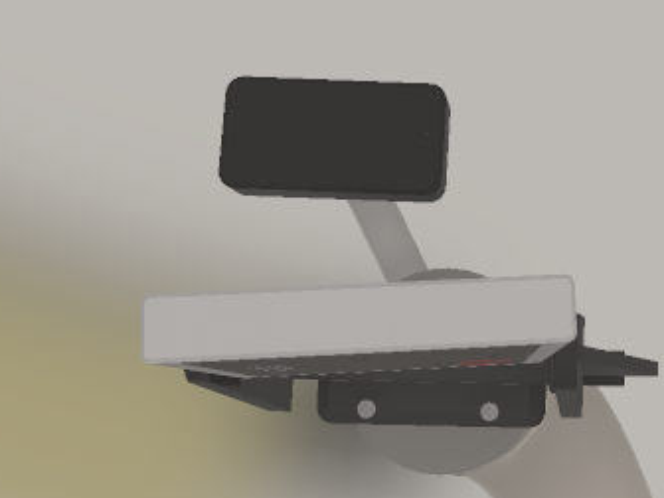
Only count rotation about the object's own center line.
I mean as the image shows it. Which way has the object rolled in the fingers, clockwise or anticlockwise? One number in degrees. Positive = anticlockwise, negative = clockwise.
4.3

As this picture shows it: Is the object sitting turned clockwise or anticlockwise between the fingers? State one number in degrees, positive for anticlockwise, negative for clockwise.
4.3

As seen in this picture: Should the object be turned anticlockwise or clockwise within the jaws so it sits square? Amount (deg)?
4.3° clockwise
